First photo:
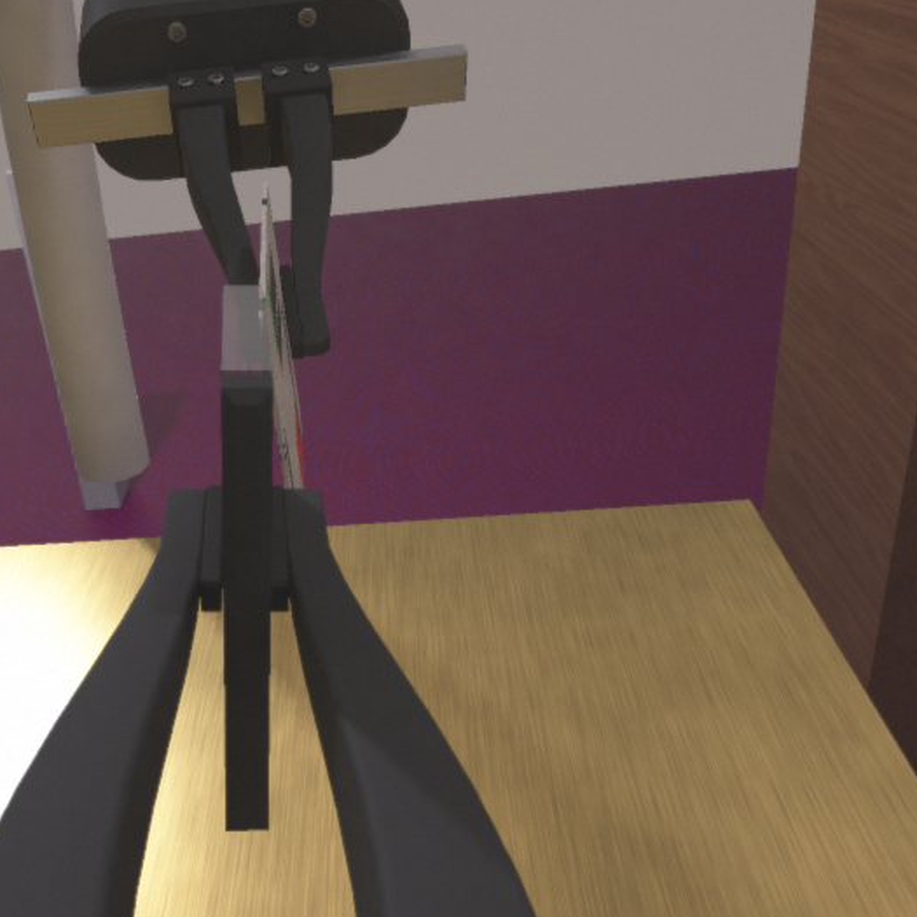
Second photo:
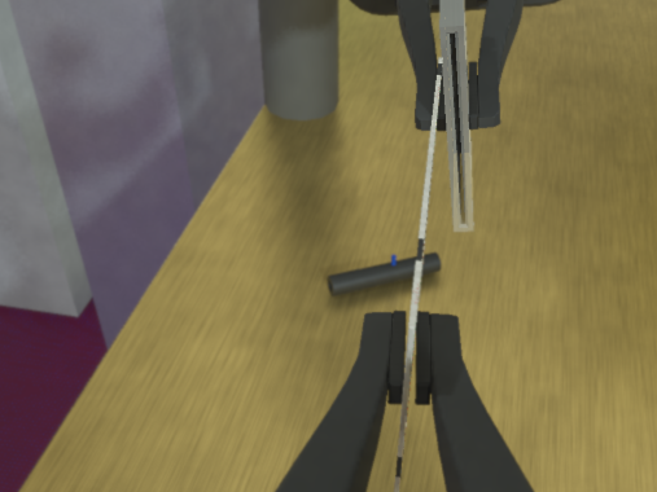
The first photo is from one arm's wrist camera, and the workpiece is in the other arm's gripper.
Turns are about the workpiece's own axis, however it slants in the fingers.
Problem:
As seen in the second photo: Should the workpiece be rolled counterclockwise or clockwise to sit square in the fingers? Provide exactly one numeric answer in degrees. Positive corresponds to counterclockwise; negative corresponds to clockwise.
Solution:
3
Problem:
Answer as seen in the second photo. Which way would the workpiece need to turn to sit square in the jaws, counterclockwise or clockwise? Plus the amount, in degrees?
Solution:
Counterclockwise, 3°
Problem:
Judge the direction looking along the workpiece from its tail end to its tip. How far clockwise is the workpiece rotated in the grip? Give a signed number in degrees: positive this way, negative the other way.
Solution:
3
